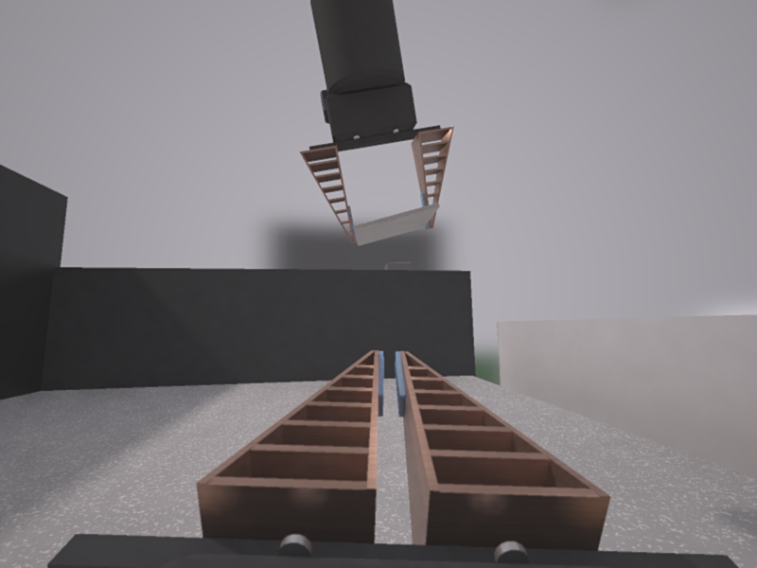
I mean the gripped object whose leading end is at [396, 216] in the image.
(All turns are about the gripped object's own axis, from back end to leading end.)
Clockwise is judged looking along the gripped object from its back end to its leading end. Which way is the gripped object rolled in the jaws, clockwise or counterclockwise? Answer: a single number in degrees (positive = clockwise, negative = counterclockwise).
5
